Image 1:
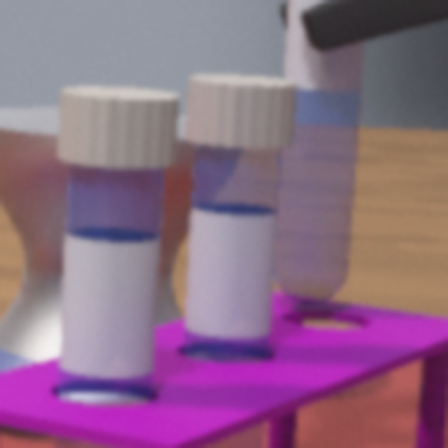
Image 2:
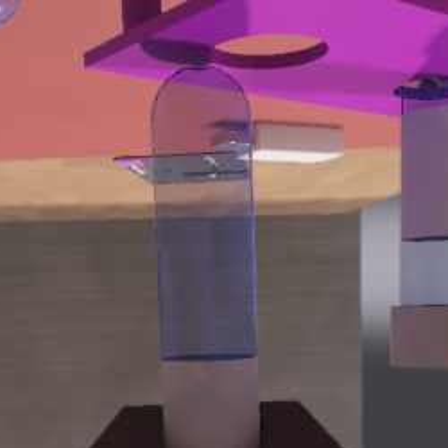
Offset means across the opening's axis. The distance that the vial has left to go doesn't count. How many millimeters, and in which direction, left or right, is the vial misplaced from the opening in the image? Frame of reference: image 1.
3.3 mm, left
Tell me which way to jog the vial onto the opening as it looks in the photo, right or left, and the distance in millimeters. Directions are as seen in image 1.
Right, 3.3 millimeters
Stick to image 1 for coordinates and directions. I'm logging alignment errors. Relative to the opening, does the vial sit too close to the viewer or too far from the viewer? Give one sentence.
It sits too far from the viewer.
